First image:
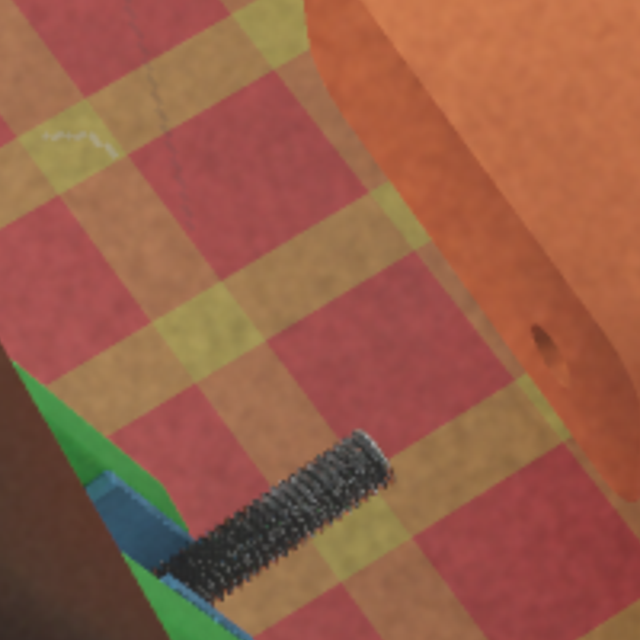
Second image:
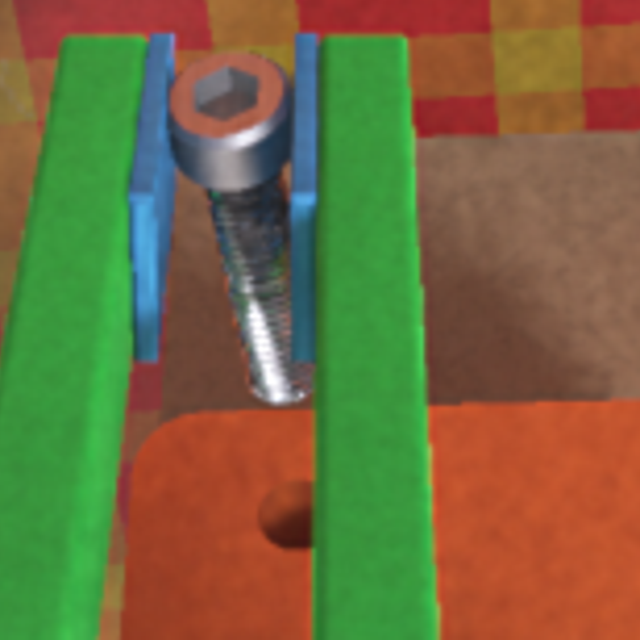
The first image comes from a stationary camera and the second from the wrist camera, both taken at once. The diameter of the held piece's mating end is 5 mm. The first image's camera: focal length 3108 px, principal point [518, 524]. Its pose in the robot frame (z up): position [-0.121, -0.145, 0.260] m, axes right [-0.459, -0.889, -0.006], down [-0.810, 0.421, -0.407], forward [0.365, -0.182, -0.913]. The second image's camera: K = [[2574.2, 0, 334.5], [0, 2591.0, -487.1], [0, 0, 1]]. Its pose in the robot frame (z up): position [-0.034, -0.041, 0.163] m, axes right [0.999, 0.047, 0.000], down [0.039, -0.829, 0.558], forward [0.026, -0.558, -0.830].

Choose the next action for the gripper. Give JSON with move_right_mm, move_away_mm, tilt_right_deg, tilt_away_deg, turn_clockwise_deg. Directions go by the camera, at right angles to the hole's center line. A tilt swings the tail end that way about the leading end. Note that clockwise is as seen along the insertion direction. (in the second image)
{"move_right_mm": 0.0, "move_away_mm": 0.2, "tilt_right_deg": 5, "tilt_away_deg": -1, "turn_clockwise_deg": 0}
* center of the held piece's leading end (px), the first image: [376, 455]
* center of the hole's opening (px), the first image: [551, 356]
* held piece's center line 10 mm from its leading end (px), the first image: [264, 531]
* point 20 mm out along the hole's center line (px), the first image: [319, 489]
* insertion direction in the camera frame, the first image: [0.84, -0.49, 0.21]
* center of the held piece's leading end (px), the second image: [285, 373]
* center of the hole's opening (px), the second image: [297, 514]
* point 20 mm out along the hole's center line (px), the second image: [281, 320]
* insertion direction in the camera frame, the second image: [0.04, 0.83, 0.56]
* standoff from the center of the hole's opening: 1.51 cm
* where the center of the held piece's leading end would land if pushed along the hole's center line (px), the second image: [297, 517]
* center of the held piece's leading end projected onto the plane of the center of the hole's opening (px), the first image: [551, 355]
